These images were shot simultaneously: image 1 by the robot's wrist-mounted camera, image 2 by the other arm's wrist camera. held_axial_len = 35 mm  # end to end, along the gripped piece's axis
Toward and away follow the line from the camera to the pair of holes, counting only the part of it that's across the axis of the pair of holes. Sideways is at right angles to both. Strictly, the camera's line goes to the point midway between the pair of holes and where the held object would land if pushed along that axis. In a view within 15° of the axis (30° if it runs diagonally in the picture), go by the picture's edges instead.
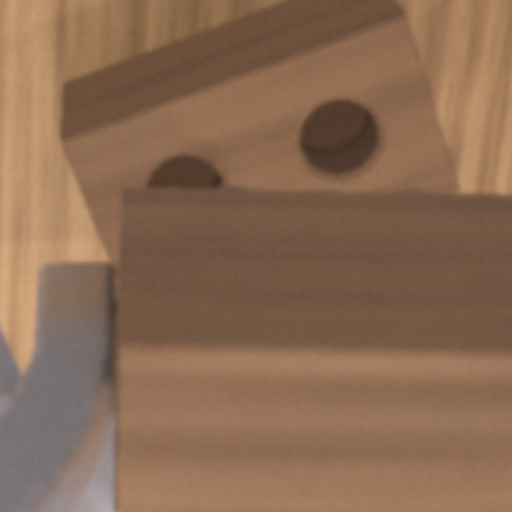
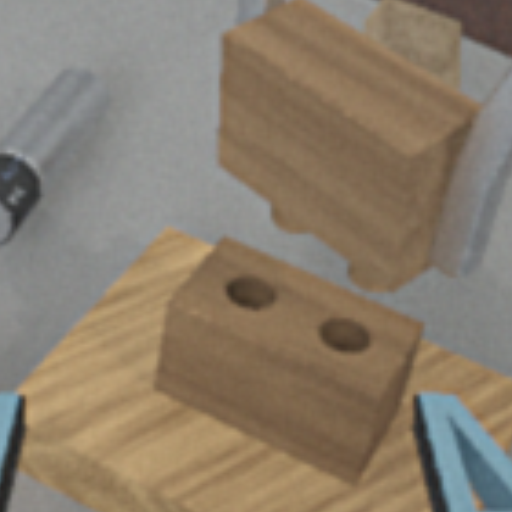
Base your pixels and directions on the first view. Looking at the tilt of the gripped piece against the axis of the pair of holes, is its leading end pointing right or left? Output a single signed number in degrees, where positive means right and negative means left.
5
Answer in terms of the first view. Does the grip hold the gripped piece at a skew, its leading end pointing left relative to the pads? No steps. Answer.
no
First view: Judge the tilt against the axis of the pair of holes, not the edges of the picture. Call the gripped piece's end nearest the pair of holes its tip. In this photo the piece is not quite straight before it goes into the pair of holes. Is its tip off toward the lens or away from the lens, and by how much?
Toward the lens, 5°
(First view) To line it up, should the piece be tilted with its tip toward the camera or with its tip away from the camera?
Tilt it 5° with its tip away from the camera.
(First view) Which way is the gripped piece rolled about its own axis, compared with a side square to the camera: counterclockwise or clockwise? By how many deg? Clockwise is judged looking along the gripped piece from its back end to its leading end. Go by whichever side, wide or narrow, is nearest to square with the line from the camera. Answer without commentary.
clockwise, 13 deg
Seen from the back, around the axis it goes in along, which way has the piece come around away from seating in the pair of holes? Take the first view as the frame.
Clockwise
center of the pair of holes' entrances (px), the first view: [262, 166]
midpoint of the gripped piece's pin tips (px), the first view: [319, 221]
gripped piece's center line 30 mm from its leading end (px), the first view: [352, 401]
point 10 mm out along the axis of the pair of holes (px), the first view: [272, 201]
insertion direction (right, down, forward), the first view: [0.00, -0.40, 0.92]
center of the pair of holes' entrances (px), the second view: [297, 311]
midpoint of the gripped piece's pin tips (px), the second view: [333, 247]
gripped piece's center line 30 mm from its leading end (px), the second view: [348, 97]
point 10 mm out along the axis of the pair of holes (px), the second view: [308, 265]
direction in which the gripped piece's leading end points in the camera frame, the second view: [-0.03, 0.81, 0.59]
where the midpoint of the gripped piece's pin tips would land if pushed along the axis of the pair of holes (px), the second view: [315, 323]
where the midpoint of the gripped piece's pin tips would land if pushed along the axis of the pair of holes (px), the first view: [297, 163]
